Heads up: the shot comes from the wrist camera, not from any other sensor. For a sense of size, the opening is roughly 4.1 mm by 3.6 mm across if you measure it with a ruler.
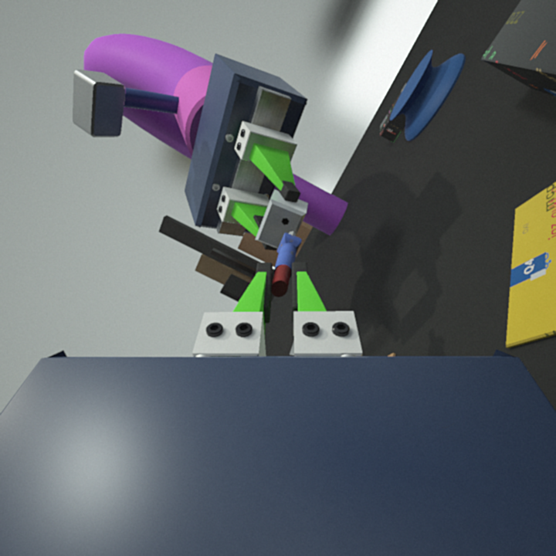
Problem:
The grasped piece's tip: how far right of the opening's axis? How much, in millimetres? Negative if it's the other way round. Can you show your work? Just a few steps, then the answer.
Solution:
Tip at (292,234), opening at (285,221)
Gap along the axis ≈ 11.4 mm
Pushed straight in, it lands at (294,224)
Its miss has a component of 9.6 px right
Scale that way ≈ 1.9 px/mm
Offset = 9.6 / 1.9 = 5.1 mm
So: +5.1
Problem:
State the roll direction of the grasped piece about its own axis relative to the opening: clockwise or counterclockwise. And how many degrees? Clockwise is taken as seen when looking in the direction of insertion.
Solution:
Unclear from this view: probably between 17° clockwise and 21° counterclockwise. I'd look again from closer, or from another side.
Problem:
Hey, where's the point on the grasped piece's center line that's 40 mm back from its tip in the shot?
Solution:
(282,276)
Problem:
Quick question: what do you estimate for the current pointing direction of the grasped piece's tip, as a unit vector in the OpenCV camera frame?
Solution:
[0.14, -0.55, 0.83]
